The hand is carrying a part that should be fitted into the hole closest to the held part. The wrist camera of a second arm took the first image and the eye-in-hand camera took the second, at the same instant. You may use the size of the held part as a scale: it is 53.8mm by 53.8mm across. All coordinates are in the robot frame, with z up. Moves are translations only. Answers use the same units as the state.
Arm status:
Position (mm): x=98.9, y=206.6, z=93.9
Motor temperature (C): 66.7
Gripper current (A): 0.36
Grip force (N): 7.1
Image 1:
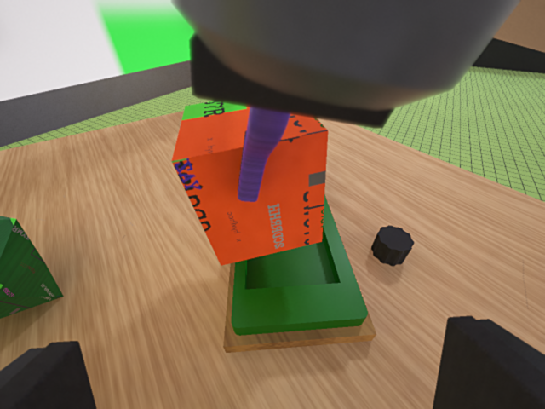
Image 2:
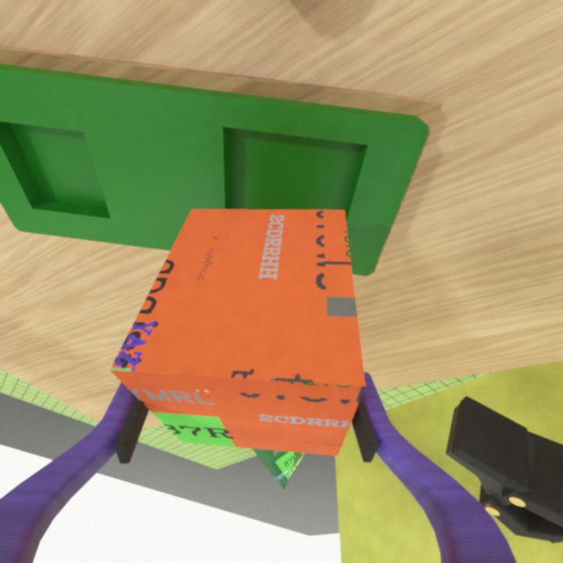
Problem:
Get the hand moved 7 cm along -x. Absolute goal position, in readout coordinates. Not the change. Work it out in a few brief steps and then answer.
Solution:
Now at x=98.9, y=206.6, z=93.9
Move by x=-70.0, y=0.0, z=0.0
x: 98.9 - 70.0 = 28.9
y: 206.6 + 0.0 = 206.6
z: 93.9 + 0.0 = 93.9
=> x=28.9, y=206.6, z=93.9
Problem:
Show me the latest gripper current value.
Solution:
0.36 A
